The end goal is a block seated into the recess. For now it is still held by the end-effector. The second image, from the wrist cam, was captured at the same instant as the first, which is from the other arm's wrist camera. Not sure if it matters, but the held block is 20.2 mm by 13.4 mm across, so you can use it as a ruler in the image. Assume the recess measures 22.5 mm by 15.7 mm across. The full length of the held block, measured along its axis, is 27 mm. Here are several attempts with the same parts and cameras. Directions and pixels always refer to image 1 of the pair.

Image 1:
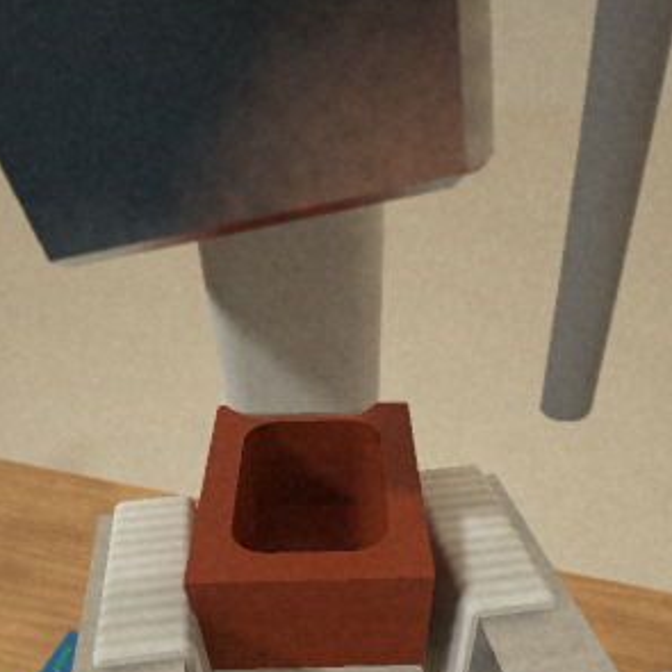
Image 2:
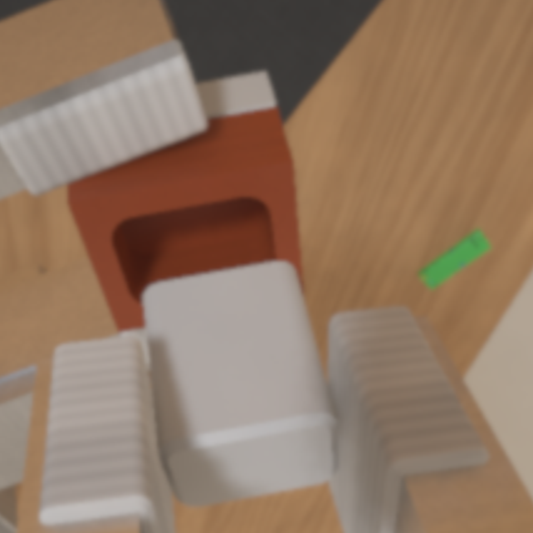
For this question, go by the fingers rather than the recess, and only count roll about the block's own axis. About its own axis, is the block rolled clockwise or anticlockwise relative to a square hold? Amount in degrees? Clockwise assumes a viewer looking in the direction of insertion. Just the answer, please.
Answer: 5 degrees anticlockwise

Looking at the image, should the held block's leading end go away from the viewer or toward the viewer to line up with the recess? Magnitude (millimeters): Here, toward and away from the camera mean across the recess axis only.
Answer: 2 mm toward
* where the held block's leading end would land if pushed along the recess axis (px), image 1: (311, 466)
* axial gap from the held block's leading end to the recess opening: 12 mm

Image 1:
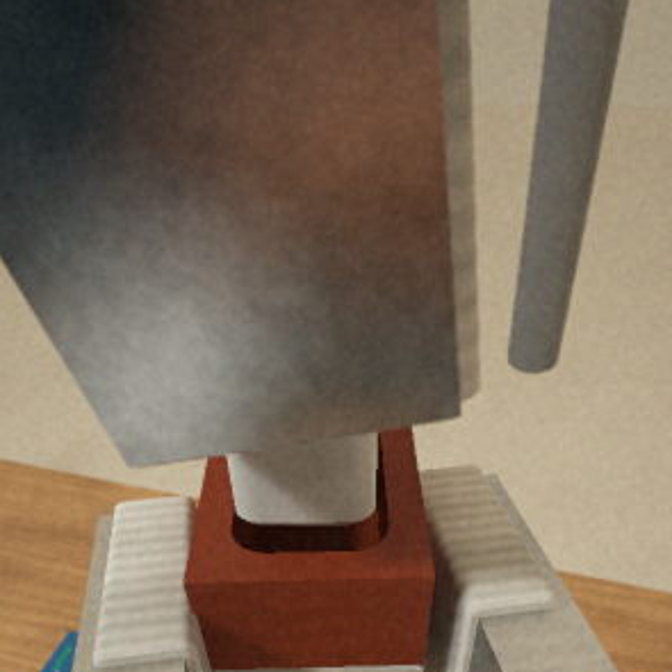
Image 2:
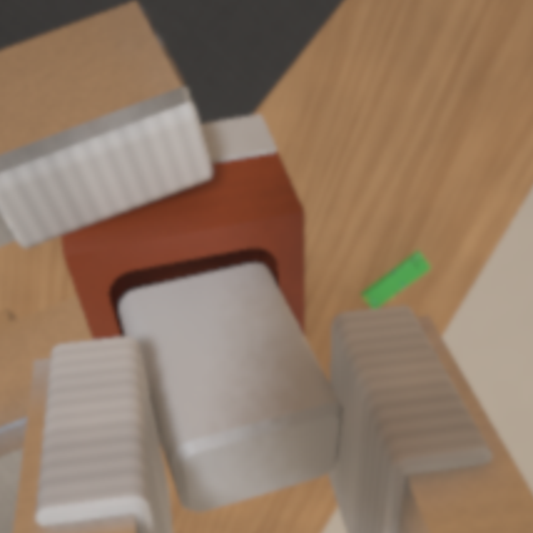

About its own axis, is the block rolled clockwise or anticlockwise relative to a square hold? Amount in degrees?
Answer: 0 degrees

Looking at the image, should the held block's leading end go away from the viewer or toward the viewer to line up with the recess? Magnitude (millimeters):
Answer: 0 mm
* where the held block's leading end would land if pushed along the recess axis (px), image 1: (311, 482)
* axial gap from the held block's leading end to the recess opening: 1 mm

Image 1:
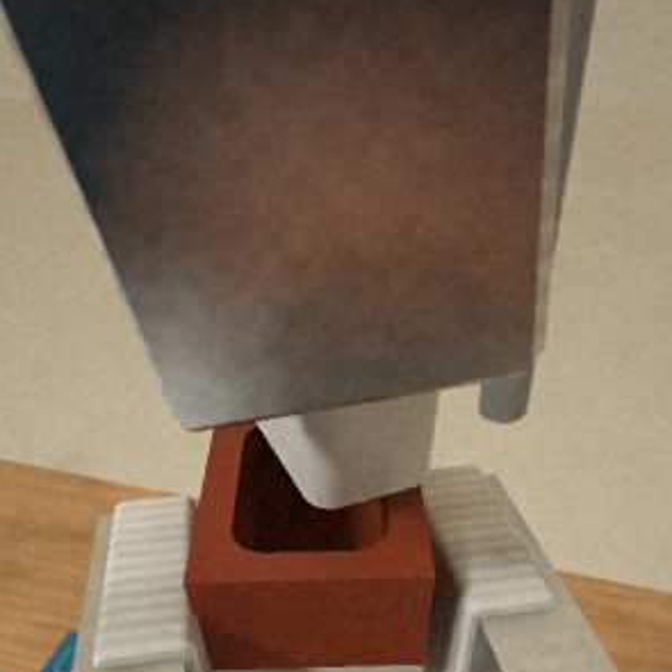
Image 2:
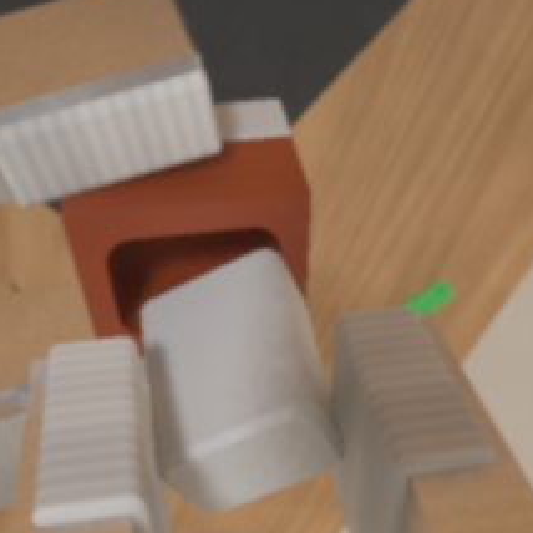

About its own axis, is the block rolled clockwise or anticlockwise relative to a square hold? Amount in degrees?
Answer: 23 degrees anticlockwise

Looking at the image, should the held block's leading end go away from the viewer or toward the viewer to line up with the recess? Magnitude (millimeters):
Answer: 3 mm toward
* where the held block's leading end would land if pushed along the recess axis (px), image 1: (337, 461)
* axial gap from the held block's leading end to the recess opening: 2 mm
